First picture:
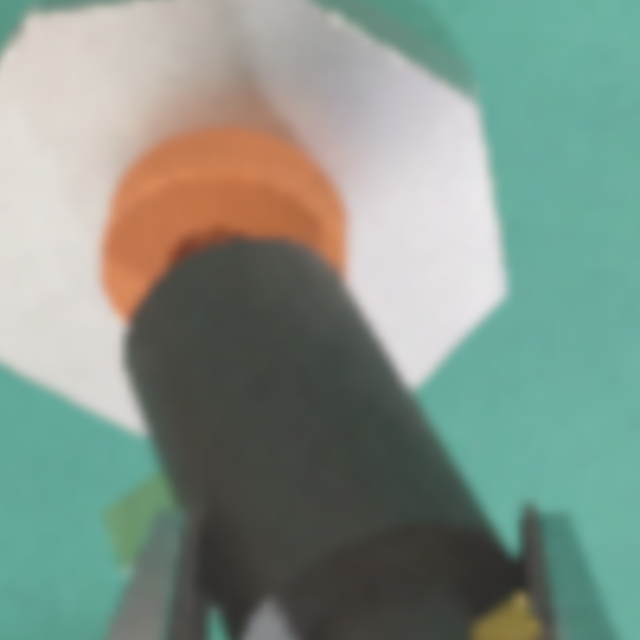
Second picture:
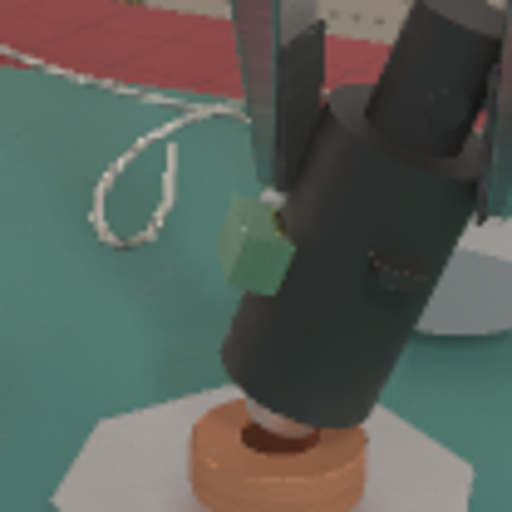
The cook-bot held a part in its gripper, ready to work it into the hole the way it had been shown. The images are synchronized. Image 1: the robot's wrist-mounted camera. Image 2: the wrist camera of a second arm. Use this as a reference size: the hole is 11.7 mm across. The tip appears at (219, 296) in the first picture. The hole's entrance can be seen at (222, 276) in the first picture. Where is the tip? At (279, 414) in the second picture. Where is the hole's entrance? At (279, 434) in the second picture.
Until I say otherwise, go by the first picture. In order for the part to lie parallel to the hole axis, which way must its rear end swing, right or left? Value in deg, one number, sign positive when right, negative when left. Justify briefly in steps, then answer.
Tip at (219, 296)
30 mm back along its center line: (312, 487)
If it were straight, that would be at (193, 507)
The difference has a component of 115.4 px right
At about 11.46 px/mm, that's 115.4 / 11.46 = 10.1 mm
Its rear end leans asin(10.1 / 30) = 20° that way, so its tip points left
=> -20
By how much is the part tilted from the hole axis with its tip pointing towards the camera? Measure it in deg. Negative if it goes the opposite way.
-5
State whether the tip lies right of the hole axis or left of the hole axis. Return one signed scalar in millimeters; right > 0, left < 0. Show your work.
Tip at (219, 296), hole at (222, 276)
Gap along the axis ≈ 3.5 mm
Pushed straight in, it lands at (222, 276)
Its miss has a component of 0.2 px left
Scale that way ≈ 9.65 px/mm
Offset = 0.2 / 9.65 = 0.0 mm
=> 0.0
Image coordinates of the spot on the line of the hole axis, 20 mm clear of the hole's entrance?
(206, 405)
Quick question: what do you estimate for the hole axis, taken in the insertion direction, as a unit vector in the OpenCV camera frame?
[0.03, -0.47, 0.88]
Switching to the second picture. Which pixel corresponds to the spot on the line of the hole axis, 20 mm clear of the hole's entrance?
(283, 312)
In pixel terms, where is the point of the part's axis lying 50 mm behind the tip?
(418, 117)
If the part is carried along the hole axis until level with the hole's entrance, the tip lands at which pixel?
(279, 434)
